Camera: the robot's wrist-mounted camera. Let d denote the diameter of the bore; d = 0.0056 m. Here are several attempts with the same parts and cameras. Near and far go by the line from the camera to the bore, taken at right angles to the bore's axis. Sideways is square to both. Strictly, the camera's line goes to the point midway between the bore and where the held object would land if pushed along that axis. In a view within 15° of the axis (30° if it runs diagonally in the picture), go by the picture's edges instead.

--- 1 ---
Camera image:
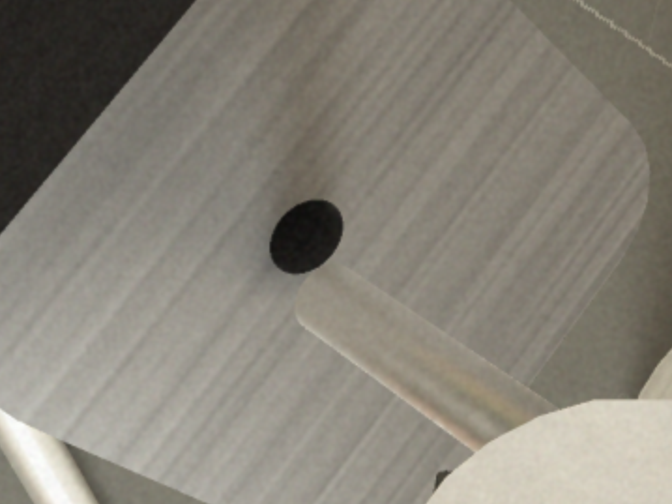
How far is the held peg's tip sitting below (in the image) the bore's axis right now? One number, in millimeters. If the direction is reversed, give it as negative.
2.2
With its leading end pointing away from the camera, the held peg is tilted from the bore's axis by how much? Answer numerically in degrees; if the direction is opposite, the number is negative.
-1.7
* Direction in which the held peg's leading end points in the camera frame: [-0.72, -0.29, 0.63]

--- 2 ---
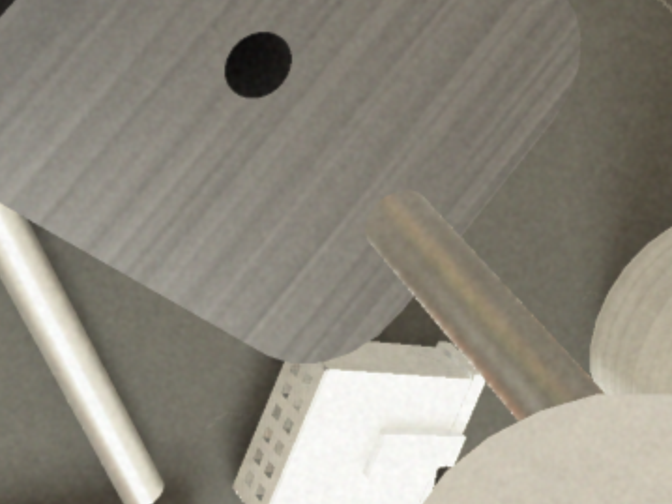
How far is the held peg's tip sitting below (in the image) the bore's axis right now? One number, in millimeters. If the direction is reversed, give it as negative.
2.2
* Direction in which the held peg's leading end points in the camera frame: [-0.58, -0.43, 0.70]

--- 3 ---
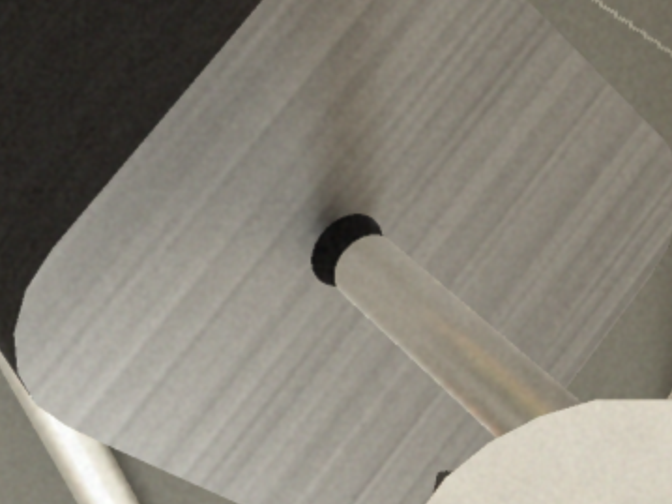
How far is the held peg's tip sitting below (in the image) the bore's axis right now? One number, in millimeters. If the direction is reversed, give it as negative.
0.0
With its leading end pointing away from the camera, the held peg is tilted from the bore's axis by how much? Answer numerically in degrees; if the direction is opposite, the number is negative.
0.0
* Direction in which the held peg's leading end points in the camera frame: [-0.64, -0.34, 0.68]

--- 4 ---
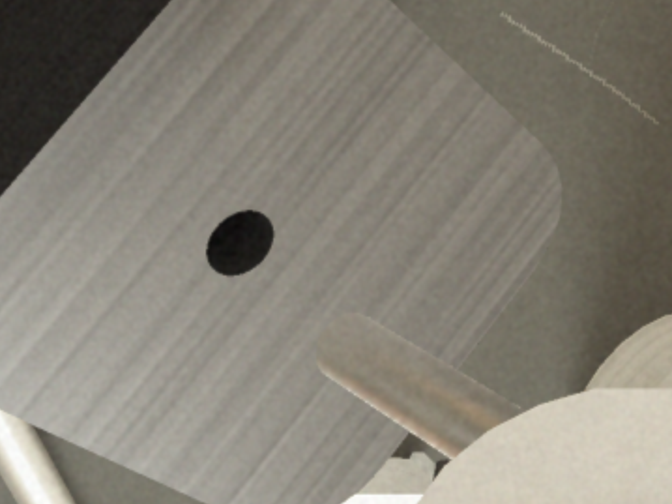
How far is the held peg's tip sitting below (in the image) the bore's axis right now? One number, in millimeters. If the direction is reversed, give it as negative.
0.2
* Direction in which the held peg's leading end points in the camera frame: [-0.69, -0.20, 0.70]

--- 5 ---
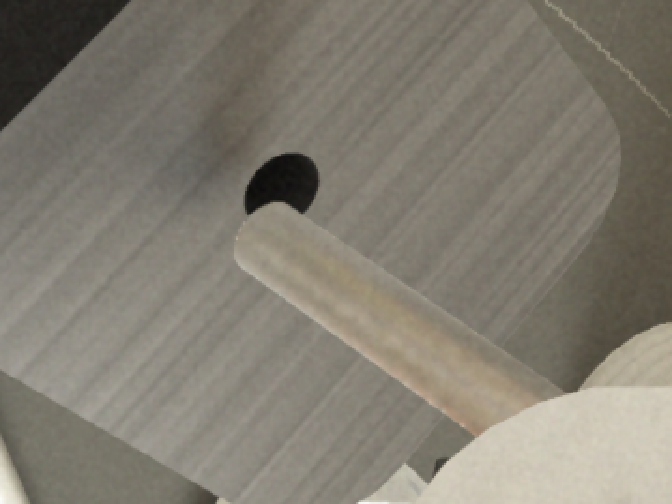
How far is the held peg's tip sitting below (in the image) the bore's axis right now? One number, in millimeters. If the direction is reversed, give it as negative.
3.0
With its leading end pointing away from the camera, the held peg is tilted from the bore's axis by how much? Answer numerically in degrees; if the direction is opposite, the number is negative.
-12.3
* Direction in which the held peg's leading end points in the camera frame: [-0.79, -0.41, 0.45]

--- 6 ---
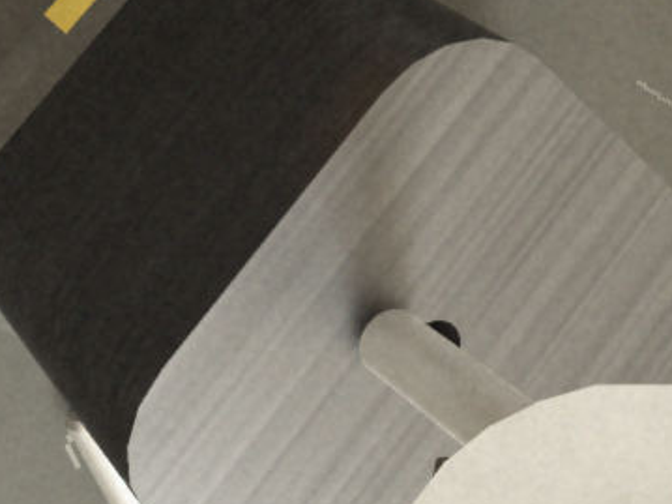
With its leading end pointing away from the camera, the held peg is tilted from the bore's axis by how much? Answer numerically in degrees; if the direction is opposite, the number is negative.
7.7
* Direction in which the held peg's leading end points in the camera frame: [-0.61, -0.20, 0.77]

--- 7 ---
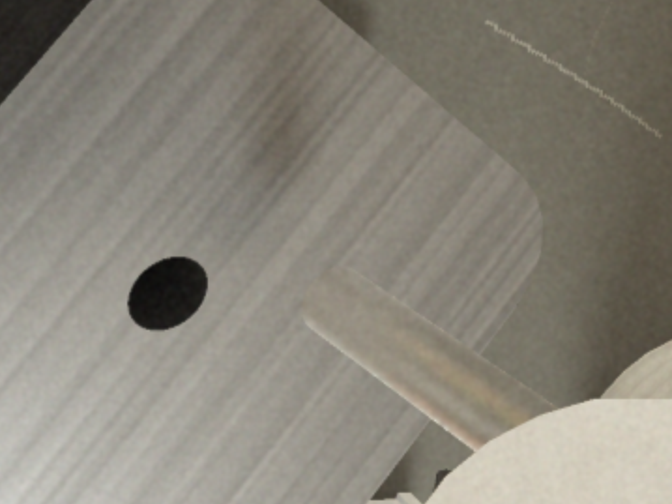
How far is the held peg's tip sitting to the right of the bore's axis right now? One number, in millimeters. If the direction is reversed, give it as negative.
7.3
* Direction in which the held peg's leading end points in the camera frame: [-0.71, -0.29, 0.65]

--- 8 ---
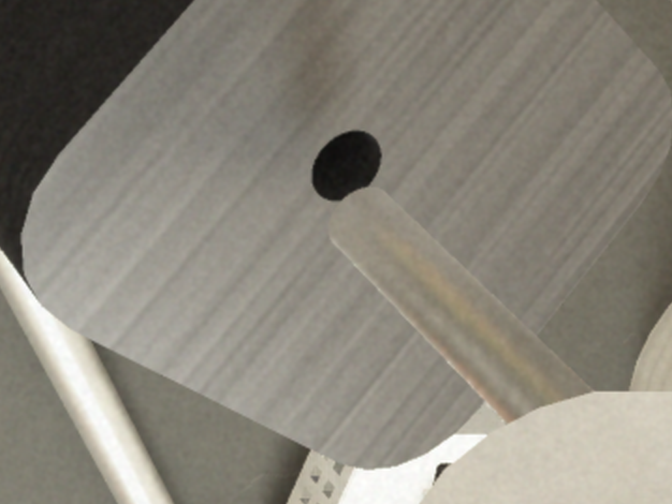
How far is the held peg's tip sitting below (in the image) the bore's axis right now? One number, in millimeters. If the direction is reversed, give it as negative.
2.0
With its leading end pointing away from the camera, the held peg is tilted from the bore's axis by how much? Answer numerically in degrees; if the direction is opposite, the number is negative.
-3.0
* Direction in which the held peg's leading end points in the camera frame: [-0.64, -0.43, 0.63]
